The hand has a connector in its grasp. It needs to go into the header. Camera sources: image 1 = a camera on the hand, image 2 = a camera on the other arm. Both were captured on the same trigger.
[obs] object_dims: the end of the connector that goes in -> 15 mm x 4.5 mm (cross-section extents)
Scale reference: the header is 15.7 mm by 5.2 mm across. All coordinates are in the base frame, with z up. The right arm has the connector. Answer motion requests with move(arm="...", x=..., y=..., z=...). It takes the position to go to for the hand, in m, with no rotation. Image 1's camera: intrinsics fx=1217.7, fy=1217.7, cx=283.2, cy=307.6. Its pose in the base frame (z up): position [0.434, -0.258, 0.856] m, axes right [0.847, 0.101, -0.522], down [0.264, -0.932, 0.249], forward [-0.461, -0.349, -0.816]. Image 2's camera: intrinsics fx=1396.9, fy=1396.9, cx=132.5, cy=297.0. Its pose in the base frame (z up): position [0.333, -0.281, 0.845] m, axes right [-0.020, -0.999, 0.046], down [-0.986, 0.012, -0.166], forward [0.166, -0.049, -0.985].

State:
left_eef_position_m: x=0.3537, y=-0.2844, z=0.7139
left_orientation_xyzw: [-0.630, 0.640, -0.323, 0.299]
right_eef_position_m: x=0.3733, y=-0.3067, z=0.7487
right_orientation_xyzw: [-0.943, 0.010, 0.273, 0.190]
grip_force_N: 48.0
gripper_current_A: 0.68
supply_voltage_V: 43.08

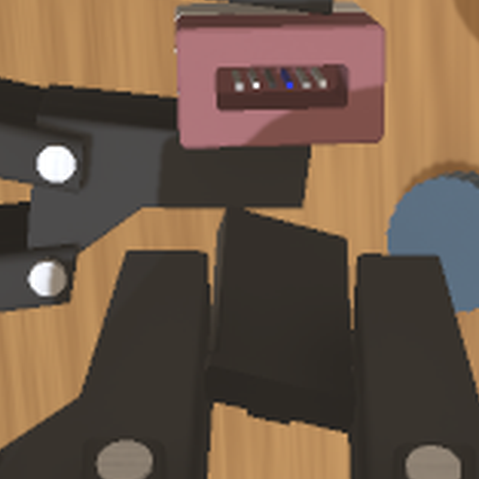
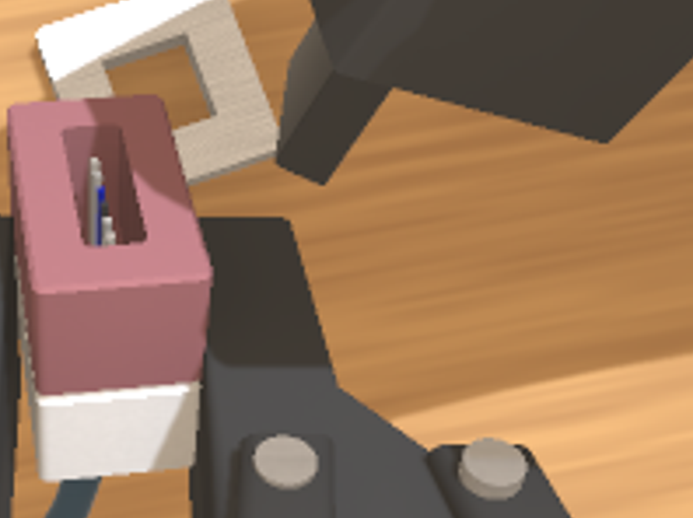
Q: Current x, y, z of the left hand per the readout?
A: x=0.3537, y=-0.2844, z=0.7139
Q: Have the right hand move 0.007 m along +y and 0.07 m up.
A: move(arm="right", x=0.3733, y=-0.2997, z=0.8187)
